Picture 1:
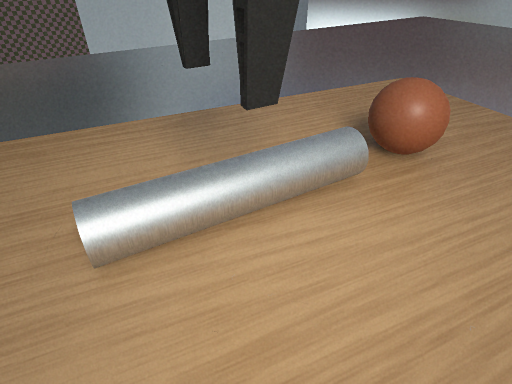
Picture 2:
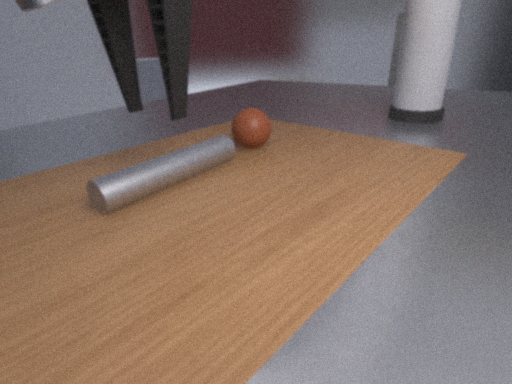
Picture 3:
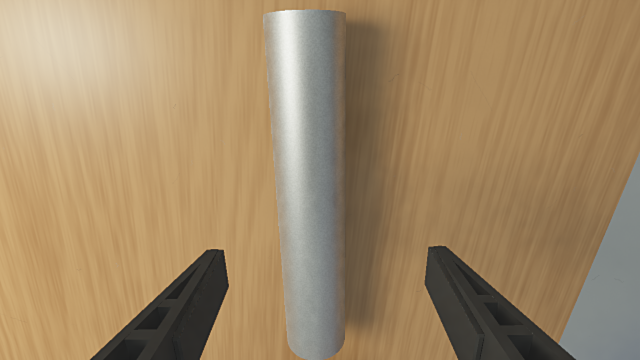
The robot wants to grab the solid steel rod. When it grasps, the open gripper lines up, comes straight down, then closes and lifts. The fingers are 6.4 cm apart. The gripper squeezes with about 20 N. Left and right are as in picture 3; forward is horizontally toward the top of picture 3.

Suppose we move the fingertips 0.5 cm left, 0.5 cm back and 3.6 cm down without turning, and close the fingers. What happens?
The fingers miss it, and close on air.

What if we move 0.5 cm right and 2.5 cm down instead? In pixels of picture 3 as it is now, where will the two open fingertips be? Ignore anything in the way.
(255, 229) and (418, 227)

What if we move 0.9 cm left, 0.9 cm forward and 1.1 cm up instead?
(183, 264) and (410, 260)

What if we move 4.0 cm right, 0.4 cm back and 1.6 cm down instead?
(347, 252) and (521, 249)

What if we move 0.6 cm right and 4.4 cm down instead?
(266, 209) and (410, 206)

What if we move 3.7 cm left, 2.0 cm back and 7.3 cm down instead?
(198, 218) and (315, 216)

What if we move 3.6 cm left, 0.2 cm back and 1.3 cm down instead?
(137, 250) and (313, 247)

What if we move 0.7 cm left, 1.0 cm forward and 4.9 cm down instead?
(238, 184) and (380, 182)
